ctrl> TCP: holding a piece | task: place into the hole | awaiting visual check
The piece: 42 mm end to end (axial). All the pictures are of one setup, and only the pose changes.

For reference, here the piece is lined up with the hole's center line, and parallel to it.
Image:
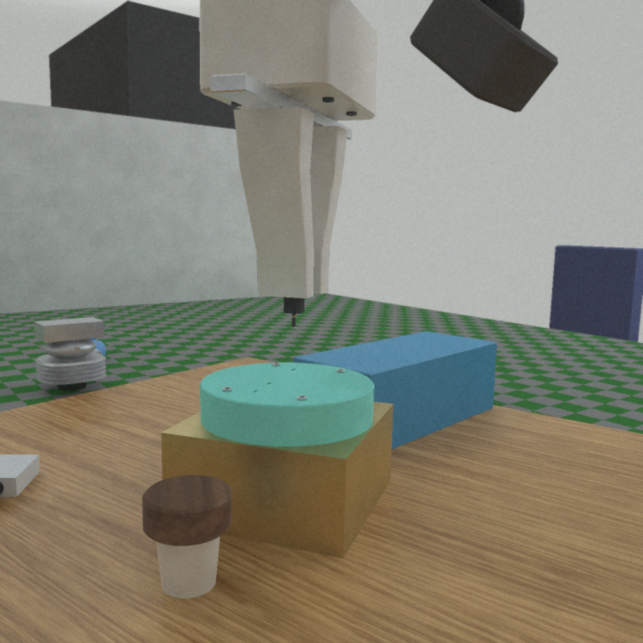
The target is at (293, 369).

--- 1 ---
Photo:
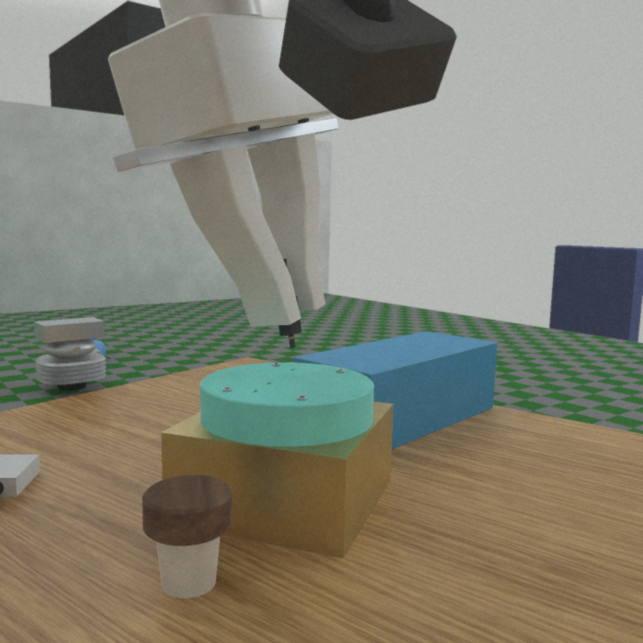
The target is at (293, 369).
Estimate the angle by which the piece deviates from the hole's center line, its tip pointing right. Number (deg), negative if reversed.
8.6

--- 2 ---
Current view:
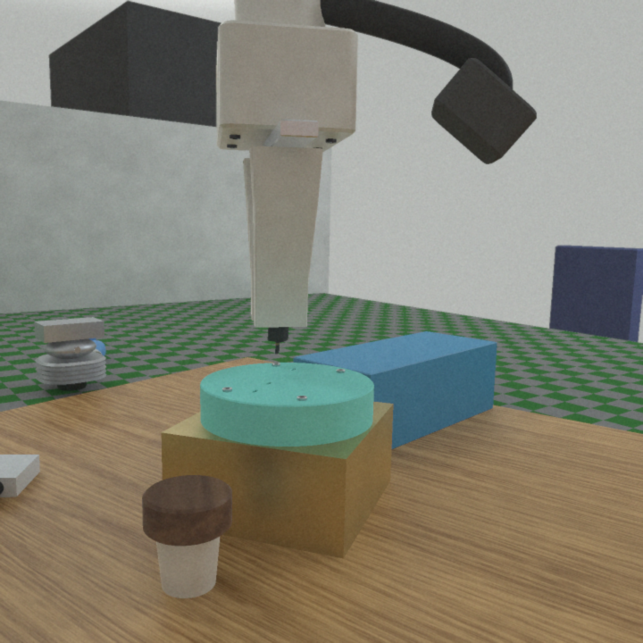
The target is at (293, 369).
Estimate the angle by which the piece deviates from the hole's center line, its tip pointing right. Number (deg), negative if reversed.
-2.6

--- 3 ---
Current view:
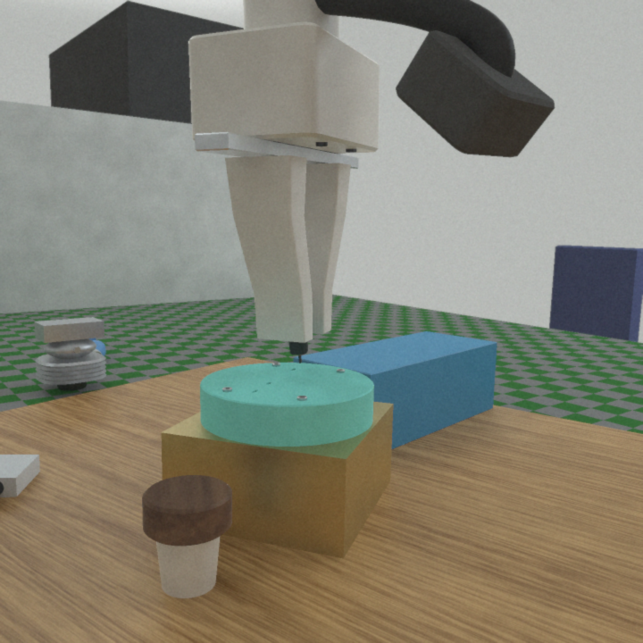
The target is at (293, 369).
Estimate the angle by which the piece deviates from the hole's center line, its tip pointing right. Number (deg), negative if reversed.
6.2

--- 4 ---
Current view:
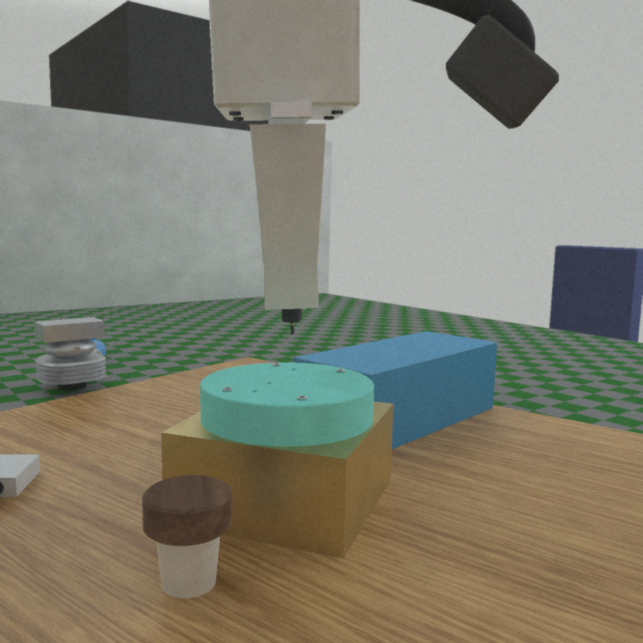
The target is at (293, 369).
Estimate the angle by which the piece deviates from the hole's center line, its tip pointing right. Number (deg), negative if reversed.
2.4

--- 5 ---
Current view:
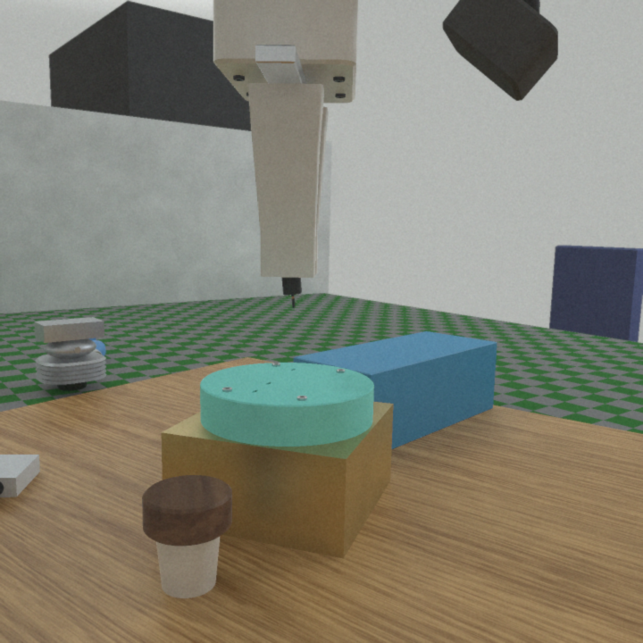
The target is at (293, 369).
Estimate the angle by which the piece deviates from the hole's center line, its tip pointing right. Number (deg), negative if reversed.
5.6

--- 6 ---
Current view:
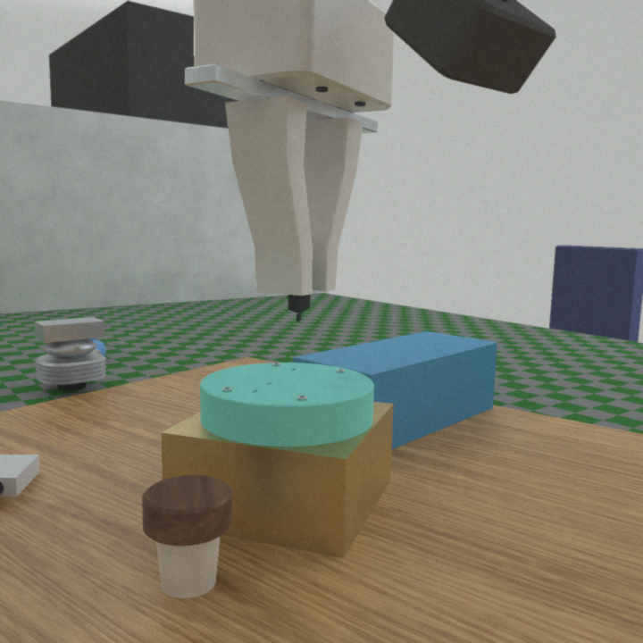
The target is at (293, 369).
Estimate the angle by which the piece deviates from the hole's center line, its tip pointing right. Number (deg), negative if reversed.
0.2

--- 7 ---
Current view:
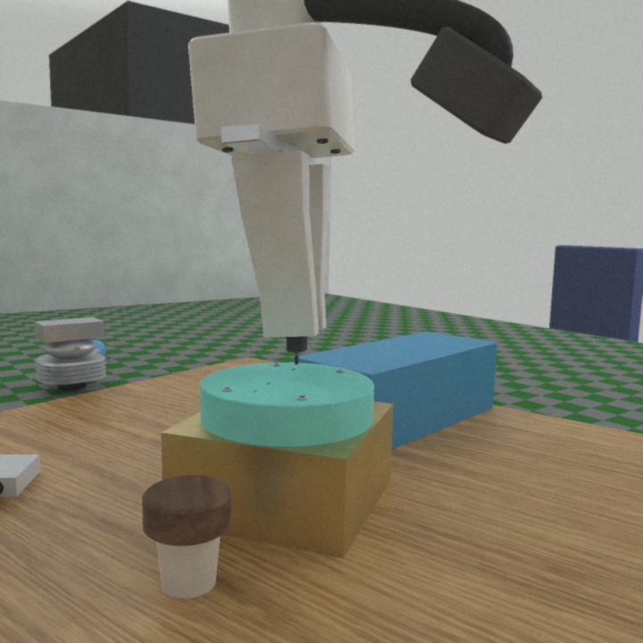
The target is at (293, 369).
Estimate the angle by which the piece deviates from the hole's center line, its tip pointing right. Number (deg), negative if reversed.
0.0
